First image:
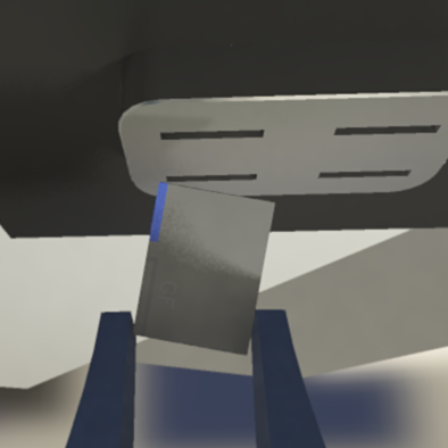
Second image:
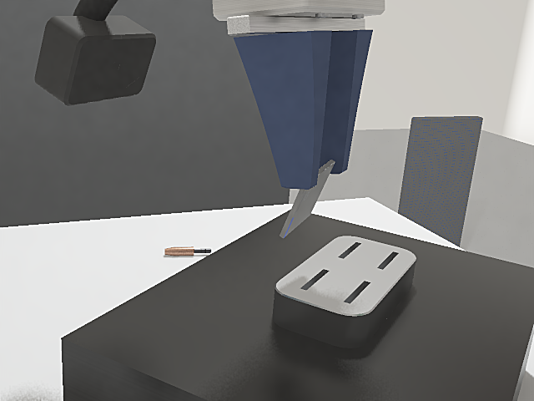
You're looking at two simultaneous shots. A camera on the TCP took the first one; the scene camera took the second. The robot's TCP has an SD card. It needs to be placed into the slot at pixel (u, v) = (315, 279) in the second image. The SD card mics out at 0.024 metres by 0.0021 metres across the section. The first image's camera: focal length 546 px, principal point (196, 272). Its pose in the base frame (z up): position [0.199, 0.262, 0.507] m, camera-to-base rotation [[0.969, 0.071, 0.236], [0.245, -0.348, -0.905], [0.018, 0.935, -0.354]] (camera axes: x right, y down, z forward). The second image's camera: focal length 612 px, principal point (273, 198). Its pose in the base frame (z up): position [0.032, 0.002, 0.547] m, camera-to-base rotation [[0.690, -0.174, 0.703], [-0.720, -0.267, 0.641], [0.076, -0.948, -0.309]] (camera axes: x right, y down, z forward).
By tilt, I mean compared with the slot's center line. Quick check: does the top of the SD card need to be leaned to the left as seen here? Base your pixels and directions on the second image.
Yes.
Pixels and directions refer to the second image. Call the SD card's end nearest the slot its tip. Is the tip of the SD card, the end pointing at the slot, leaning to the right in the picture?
No
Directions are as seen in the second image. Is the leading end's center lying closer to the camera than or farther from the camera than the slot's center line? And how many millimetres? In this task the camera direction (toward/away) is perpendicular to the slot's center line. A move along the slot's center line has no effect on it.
5.2 mm farther
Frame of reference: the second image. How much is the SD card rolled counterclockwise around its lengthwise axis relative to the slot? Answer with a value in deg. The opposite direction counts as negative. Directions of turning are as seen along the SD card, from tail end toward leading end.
-1
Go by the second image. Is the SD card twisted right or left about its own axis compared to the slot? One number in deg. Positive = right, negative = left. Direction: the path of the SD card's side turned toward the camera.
-1
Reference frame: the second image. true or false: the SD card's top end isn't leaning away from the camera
true
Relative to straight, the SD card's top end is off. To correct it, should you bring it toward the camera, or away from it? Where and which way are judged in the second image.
away
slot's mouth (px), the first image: (212, 134)
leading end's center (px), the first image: (217, 192)
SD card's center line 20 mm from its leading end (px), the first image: (199, 287)
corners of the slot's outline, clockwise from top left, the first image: (159, 132), (264, 129), (263, 137), (161, 140)
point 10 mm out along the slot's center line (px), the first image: (213, 170)
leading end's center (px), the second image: (295, 225)
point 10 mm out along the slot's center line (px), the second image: (317, 258)
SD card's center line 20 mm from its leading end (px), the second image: (310, 192)
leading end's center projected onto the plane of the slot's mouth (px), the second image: (290, 271)
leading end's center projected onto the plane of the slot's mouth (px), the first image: (213, 101)
